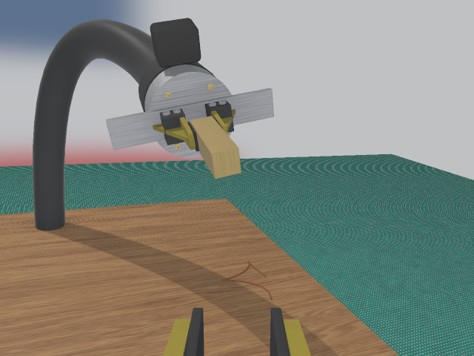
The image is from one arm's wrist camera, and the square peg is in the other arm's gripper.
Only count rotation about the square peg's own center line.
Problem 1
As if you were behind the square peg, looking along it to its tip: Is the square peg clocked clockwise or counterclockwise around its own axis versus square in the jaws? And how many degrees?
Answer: 0 deg
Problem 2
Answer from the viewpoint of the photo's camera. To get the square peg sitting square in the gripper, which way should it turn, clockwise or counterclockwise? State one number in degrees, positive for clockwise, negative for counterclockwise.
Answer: 0
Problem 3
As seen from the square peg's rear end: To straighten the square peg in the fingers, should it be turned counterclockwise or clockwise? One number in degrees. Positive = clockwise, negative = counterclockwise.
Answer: 0
